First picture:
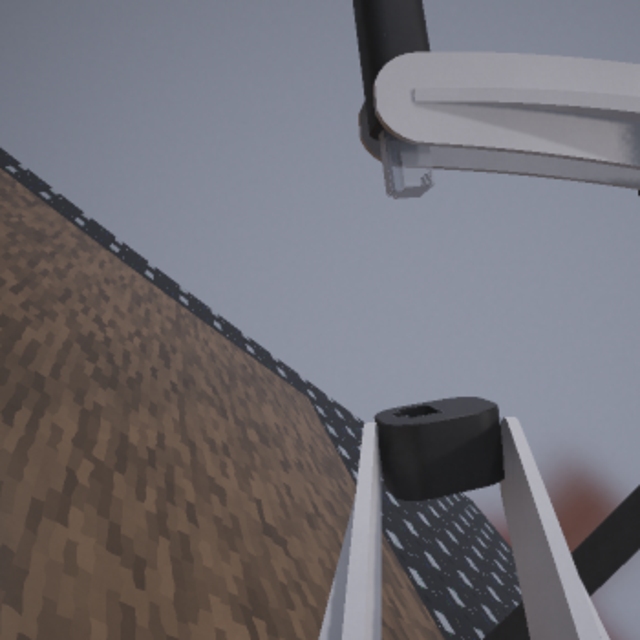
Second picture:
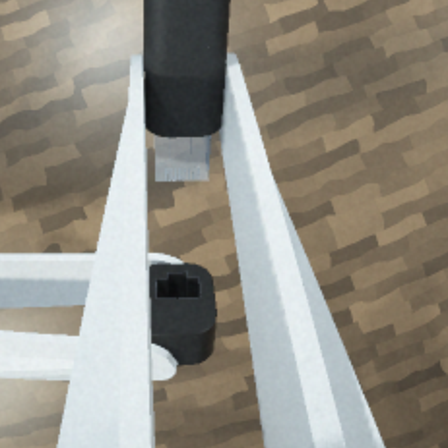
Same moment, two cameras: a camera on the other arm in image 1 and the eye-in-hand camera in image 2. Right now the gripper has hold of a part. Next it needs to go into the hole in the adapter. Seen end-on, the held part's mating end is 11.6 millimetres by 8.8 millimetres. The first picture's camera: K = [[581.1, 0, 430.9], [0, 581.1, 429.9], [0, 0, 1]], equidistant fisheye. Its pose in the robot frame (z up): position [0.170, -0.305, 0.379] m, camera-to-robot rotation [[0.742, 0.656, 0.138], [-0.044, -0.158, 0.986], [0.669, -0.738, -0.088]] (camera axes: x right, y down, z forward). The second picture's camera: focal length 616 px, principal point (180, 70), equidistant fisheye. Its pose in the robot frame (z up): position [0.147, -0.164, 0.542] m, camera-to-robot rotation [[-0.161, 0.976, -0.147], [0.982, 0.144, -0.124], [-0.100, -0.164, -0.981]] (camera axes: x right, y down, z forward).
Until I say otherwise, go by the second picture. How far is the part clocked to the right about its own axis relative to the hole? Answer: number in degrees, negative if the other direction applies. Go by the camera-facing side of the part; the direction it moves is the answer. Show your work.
Across its tip, its midline runs from (155, 172) to (206, 171)
Matched to the hole, that would run from (155, 172) to (206, 171)
So it's rolled about 0°
Answer: 0
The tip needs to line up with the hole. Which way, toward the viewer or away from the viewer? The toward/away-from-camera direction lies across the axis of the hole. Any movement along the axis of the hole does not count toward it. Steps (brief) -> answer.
The second picture: tip at (181, 171), hole at (178, 288)
The first picture: tip at (413, 192), hole at (419, 411)
Let g be the gap along the axis, d the offset away from the second picture's camera, and s the offset to the right in the second picture
s ≈ 0.6 mm
In the second picture it looks 26.1 mm out along the axis: 0.62 g + 0.78 d = 26.1
In the first picture it looks 48.0 mm out along the axis: 0.98 g - 0.03 d + 0.18 s = 48.0
Solving: g = 48.7 mm, d = -5.3 mm
Answer: away
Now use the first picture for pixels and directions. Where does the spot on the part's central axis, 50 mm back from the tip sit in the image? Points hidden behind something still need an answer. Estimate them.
(386, 1)
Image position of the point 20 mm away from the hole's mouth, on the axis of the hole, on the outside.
(407, 321)
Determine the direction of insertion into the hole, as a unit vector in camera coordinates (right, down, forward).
[0.13, 0.97, 0.22]
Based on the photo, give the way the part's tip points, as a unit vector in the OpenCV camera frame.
[0.13, 0.97, 0.20]
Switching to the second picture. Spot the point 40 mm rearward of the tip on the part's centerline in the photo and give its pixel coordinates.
(185, 10)
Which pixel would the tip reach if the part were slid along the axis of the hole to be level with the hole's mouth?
(180, 302)
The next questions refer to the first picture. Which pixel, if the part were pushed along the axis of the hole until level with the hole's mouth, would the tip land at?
(441, 406)
